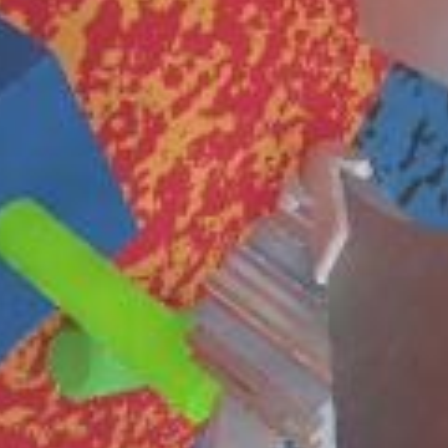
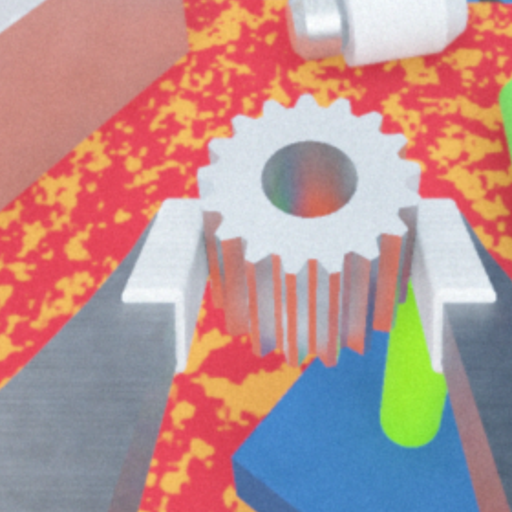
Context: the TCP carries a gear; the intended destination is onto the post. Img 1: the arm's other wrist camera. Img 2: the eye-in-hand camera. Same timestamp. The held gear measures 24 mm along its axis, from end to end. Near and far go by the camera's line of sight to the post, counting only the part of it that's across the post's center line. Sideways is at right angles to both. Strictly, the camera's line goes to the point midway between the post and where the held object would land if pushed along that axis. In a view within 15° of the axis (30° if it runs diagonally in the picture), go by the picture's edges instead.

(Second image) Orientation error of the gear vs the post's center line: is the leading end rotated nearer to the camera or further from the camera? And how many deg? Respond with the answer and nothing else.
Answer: 0°
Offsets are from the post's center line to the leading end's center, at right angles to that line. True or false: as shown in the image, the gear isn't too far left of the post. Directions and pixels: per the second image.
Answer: False
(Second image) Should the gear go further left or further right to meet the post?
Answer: right
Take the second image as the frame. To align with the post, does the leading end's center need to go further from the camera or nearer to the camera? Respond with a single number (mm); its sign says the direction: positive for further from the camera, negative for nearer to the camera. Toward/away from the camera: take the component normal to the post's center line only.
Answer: 4
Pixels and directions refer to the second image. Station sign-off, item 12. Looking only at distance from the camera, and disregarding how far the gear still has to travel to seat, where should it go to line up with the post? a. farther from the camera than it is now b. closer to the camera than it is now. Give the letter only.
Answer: a
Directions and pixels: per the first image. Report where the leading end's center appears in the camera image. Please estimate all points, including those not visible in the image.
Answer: (257, 288)
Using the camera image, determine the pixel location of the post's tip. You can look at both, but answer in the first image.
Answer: (213, 391)
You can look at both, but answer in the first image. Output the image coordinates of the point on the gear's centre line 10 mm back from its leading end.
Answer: (307, 325)
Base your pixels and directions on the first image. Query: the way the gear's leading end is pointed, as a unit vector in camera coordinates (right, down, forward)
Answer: [-0.73, -0.47, 0.49]
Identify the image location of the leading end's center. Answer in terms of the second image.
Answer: (309, 277)
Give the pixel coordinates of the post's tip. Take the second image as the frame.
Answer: (435, 265)
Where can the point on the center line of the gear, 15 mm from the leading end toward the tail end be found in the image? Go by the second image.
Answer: (309, 217)
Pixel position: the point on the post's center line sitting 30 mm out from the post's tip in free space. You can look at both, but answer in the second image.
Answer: (458, 132)
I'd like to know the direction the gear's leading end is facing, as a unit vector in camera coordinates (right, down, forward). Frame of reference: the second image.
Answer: [0.00, 0.66, 0.75]
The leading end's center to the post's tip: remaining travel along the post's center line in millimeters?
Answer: 0 mm
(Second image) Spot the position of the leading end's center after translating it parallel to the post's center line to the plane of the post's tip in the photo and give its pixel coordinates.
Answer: (309, 278)
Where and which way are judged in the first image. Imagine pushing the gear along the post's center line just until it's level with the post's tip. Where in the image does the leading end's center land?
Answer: (256, 287)
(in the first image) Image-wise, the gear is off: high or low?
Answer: High
